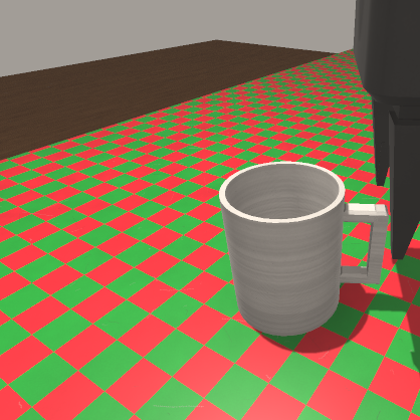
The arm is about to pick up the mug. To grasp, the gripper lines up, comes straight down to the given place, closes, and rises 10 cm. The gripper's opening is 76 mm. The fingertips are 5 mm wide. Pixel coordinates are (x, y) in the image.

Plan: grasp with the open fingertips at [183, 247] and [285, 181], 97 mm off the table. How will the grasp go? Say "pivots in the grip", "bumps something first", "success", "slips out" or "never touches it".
never touches it
